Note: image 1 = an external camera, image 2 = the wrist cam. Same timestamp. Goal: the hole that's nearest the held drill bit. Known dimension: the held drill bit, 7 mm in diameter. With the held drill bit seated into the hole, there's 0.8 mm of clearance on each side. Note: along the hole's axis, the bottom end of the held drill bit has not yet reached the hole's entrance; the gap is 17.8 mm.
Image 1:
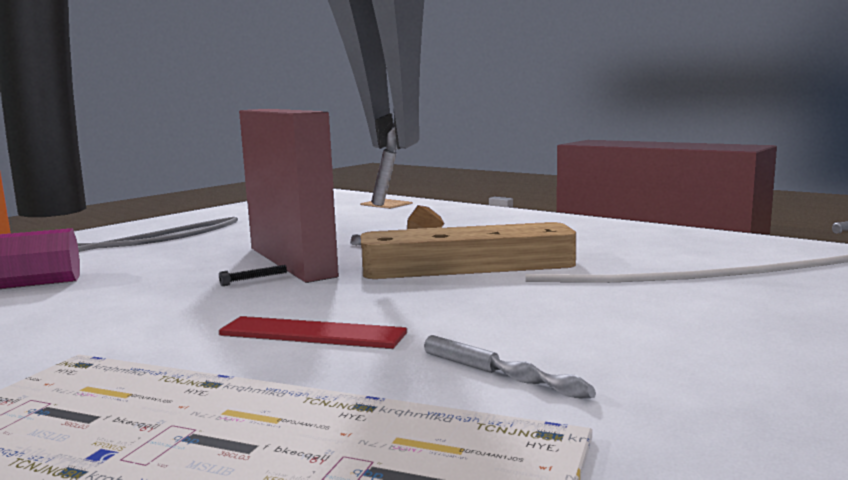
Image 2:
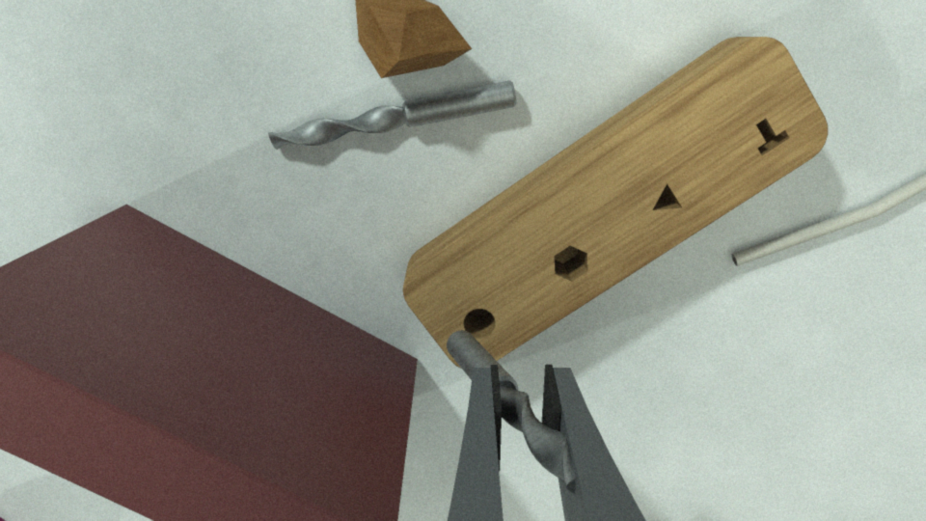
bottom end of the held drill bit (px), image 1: (377, 204)
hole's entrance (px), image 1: (385, 239)
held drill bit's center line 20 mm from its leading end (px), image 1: (386, 167)
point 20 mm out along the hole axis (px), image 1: (383, 201)
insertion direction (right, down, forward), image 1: [0.03, 0.98, 0.22]
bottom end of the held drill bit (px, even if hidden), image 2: (459, 342)
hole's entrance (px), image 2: (479, 323)
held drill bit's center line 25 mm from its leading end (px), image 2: (496, 384)
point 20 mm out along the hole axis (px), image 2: (482, 354)
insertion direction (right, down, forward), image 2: [0.00, -0.28, 0.96]
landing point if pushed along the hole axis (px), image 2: (459, 316)
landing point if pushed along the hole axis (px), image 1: (378, 237)

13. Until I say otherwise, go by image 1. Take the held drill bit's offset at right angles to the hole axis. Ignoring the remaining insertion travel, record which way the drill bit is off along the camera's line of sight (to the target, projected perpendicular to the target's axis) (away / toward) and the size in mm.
Away, 4.7 mm

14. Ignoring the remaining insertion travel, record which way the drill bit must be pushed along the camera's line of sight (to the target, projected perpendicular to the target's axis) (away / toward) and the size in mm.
Toward, 4.7 mm

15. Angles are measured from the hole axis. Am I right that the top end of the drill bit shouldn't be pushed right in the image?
Yes

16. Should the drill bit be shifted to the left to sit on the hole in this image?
No

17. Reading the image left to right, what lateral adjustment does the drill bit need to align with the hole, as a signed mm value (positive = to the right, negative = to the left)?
+3.4 mm

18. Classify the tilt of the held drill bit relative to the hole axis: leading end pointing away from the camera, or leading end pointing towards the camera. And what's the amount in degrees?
9 degrees away

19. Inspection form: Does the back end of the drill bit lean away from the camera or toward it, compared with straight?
The back end leans 9° toward the camera.
